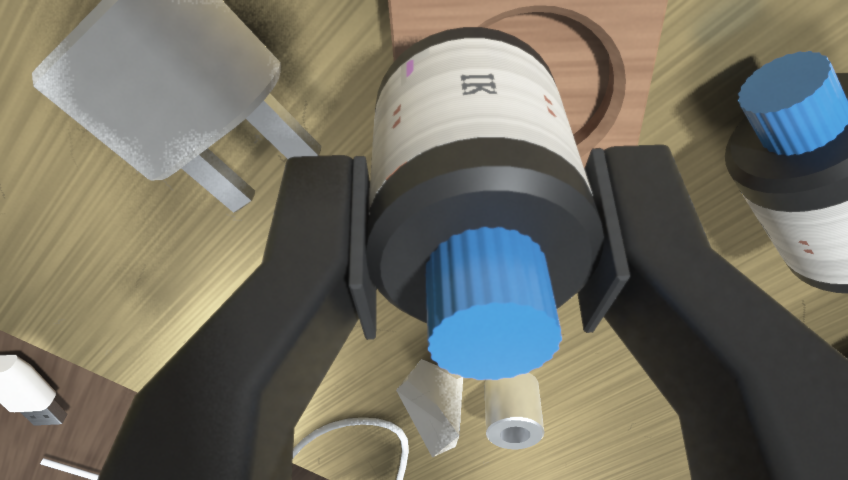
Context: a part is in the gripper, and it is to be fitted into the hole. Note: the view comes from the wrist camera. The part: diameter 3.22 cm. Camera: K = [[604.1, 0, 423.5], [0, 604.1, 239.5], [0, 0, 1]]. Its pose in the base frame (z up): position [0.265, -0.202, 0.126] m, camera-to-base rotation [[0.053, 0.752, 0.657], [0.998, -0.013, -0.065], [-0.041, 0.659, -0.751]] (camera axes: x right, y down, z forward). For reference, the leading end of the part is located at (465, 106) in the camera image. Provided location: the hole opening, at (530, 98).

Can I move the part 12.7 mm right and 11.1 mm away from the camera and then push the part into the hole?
No. Tilt the part's rear end 3° left and 5° toward the camera, pivoting on its leading end. Then make that move, and push it straight in.

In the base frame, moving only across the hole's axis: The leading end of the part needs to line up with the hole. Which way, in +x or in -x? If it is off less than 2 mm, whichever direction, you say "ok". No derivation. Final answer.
+x

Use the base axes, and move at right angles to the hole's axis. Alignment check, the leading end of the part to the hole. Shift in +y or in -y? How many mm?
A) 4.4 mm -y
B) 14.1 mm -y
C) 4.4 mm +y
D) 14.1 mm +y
D

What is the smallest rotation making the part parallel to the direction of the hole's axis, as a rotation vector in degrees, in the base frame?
[3, -4, 0]

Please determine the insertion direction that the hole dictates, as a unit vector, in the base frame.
[0.00, 0.00, -1.00]

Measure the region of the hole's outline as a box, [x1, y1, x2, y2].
[448, 16, 615, 166]

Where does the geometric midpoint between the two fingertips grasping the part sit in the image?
(474, 189)

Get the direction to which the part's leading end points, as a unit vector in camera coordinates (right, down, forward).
[-0.02, -0.71, 0.70]

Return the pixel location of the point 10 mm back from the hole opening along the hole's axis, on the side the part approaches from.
(535, 122)

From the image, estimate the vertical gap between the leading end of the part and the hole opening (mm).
20.0 mm

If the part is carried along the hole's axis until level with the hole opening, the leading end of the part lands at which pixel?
(464, 58)

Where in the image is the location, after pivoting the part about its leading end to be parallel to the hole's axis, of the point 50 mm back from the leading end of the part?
(469, 315)
